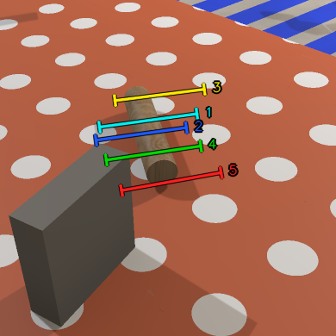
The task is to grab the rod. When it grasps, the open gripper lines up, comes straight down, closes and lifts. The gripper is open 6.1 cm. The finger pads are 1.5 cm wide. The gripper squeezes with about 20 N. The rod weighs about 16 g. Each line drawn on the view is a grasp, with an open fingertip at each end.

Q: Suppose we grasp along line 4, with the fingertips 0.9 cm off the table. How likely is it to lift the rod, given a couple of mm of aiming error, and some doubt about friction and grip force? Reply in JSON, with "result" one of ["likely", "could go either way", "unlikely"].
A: {"result": "likely"}
